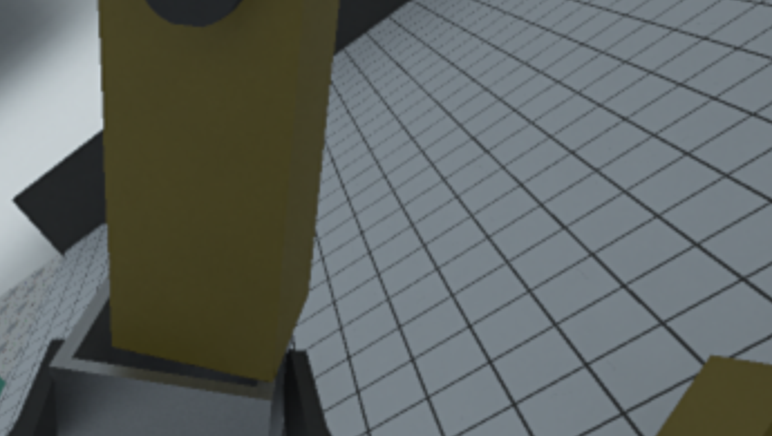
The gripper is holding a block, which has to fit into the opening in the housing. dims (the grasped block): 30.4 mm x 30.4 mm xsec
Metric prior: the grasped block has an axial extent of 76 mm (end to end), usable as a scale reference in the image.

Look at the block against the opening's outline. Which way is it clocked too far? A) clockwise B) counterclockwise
A

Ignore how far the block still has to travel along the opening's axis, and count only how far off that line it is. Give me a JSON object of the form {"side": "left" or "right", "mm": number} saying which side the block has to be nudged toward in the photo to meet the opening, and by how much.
{"side": "left", "mm": 6.2}

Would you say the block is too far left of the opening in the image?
No

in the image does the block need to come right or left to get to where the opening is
left
